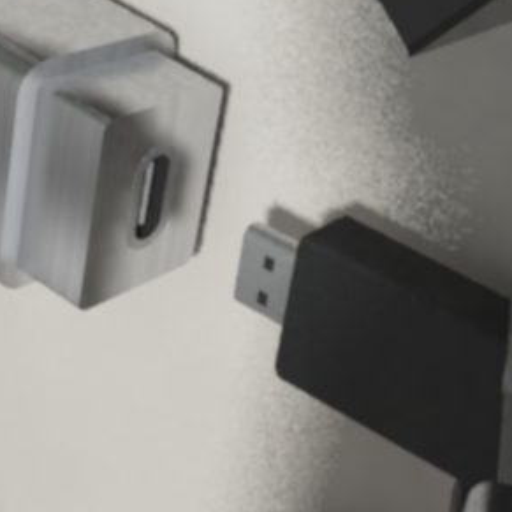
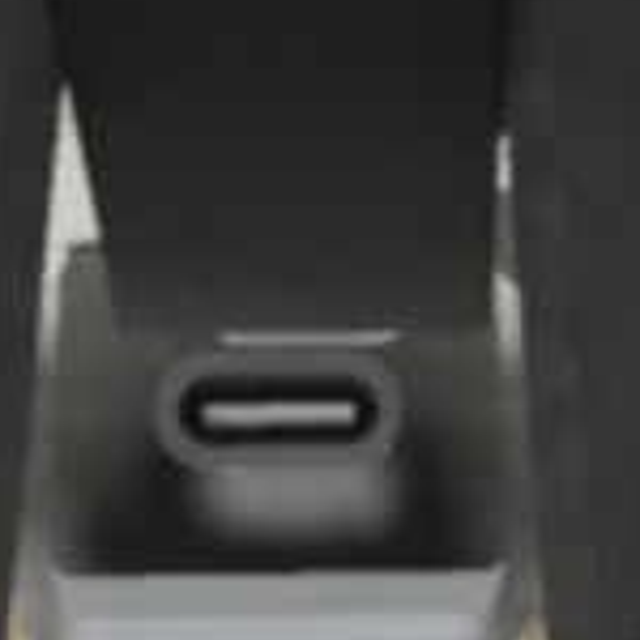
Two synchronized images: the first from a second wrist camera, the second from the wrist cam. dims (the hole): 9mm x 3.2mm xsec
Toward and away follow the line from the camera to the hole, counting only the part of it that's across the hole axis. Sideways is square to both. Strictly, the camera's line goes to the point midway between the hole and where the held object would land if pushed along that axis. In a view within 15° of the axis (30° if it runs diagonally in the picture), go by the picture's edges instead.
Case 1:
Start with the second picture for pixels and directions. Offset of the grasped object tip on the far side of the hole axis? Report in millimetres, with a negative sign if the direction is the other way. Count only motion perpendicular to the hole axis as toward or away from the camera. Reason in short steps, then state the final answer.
The second picture: tip at (309, 315), hole at (278, 409)
The first picture: tip at (245, 260), hole at (151, 197)
Let g be the gap along the axis, d the offset away from the second picture's camera, and s the offset to the right in the second picture
s ≈ 1.2 mm
In the second picture it looks 3.8 mm out along the axis: 0.26 g + 0.97 d - 0.01 s = 3.8
In the first picture it looks 9.8 mm out along the axis: 0.83 g + 0.45 d + 0.34 s = 9.8
Solving: g = 10.7 mm, d = 1.0 mm
So: 1.0
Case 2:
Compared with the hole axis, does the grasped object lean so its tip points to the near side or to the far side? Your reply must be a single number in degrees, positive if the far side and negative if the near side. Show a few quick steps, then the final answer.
Tip at (309, 315)
30 mm back along its center line: (287, 29)
If it were straight, that would be at (318, 56)
The difference has a component of 26.6 px to the far side
At about 27.58 px/mm, that's 26.6 / 27.58 = 1.0 mm
Its back end leans asin(1.0 / 30) = 2° that way, so its tip points to the near side
So: -2
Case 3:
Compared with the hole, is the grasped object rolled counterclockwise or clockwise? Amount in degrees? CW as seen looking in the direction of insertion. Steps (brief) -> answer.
Across its tip, its midline runs from (211, 316) to (406, 314)
Matched to the hole, that would run from (211, 317) to (406, 313)
So it's rolled about 1° clockwise
So: clockwise, 1°
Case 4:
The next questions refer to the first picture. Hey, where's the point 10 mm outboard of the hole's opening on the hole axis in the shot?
(233, 248)
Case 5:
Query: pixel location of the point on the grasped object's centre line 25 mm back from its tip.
(477, 386)
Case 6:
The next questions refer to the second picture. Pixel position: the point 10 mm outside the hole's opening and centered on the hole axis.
(279, 344)
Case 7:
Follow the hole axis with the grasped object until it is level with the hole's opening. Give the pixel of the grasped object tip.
(306, 387)
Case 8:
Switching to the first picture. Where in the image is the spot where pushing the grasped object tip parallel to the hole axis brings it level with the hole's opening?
(157, 206)
